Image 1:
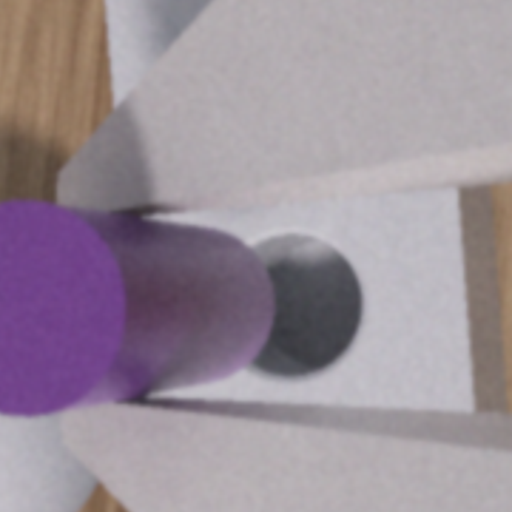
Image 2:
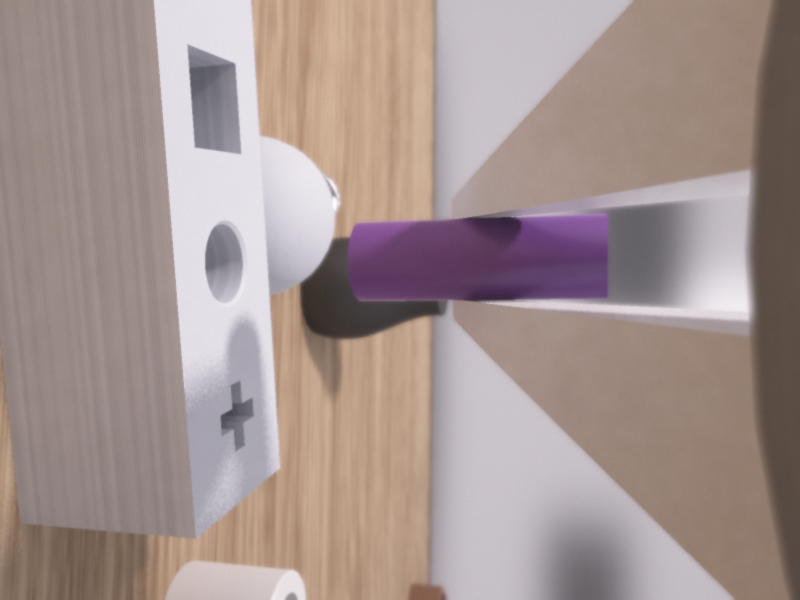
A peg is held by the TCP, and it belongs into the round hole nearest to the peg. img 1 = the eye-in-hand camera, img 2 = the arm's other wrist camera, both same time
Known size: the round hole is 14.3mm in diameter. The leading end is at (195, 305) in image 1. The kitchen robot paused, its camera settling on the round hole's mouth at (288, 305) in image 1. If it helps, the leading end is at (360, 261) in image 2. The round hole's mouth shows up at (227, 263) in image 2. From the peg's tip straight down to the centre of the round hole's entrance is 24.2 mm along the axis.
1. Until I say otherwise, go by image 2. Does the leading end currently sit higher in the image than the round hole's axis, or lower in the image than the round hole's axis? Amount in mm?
lower, 0.2 mm

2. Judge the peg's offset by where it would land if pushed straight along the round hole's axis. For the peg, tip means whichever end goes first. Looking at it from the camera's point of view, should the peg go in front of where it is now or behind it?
front

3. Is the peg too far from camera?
Yes

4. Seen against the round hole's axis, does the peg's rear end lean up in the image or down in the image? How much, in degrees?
0°

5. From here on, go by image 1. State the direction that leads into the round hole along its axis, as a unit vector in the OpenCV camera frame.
[0.41, -0.06, 0.91]

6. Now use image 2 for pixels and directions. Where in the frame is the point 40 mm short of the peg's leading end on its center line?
(598, 256)

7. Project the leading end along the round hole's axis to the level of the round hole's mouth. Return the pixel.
(235, 264)

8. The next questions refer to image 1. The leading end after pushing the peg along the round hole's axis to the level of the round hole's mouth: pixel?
(259, 304)

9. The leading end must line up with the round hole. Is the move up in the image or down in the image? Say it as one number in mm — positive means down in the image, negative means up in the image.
+0.1
